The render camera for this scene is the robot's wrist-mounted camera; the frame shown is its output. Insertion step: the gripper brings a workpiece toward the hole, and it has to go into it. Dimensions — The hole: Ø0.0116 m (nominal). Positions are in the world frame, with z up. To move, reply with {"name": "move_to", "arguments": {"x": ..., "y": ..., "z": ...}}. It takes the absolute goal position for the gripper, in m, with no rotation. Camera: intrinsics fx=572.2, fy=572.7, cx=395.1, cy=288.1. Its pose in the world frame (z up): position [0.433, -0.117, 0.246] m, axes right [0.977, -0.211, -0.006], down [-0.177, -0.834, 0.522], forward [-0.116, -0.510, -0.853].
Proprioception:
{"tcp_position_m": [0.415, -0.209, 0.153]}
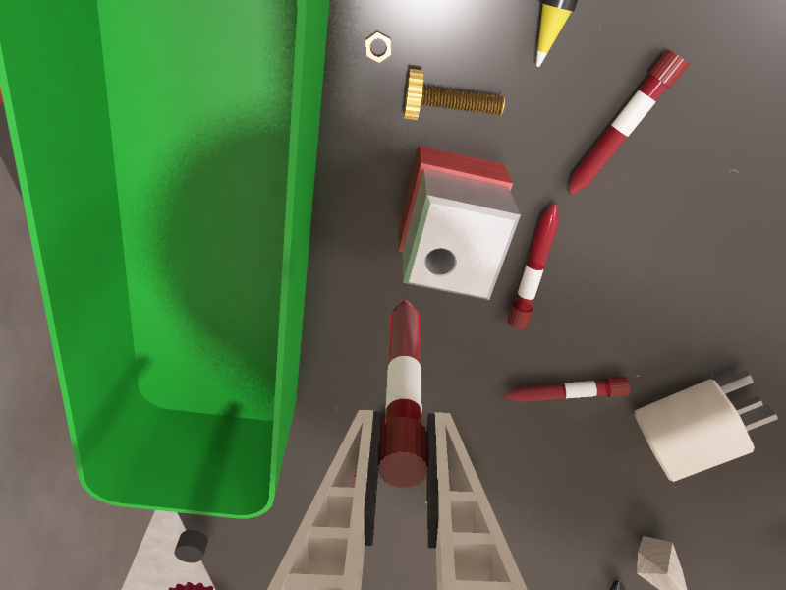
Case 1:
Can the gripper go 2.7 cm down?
{"name": "move_to", "arguments": {"x": 0.415, "y": -0.209, "z": 0.126}}

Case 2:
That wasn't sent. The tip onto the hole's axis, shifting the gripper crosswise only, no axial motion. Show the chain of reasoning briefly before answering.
Now at [0.415, -0.209, 0.153]
Move by [0.011, -0.013, 0.000]
x: 0.415 + 0.011 = 0.426
y: -0.209 - 0.013 = -0.222
z: 0.153 + 0.000 = 0.153
So: {"name": "move_to", "arguments": {"x": 0.426, "y": -0.222, "z": 0.153}}
